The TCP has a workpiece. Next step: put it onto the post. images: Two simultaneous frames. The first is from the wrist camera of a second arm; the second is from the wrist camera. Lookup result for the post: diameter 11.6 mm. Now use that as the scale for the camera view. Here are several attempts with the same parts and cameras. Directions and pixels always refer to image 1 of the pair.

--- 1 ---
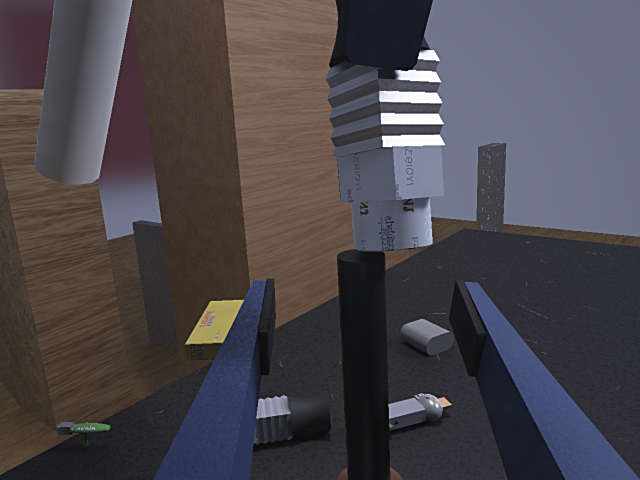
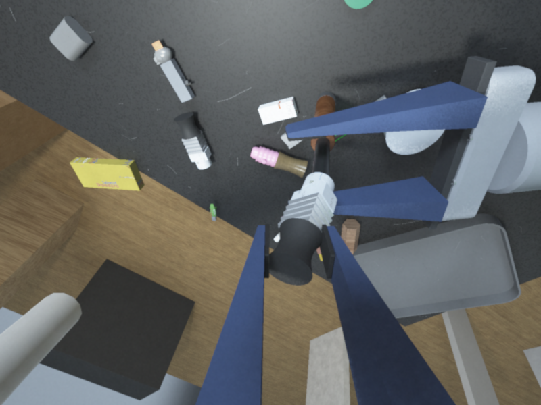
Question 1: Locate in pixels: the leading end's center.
(393, 246)

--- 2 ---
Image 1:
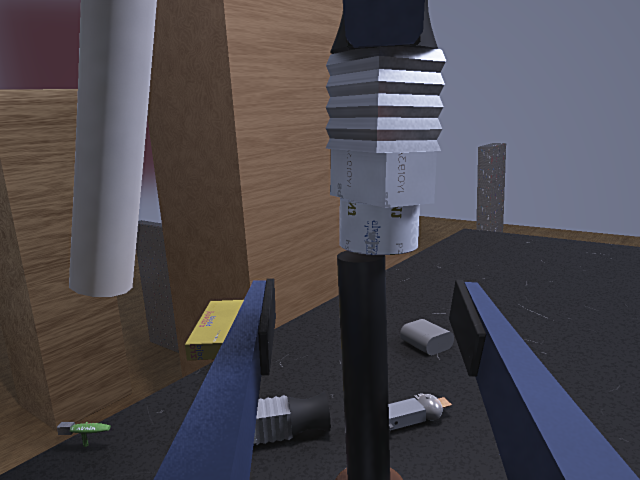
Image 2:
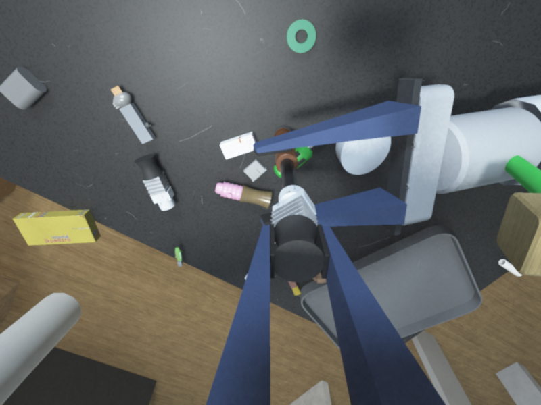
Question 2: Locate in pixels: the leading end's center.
(378, 245)
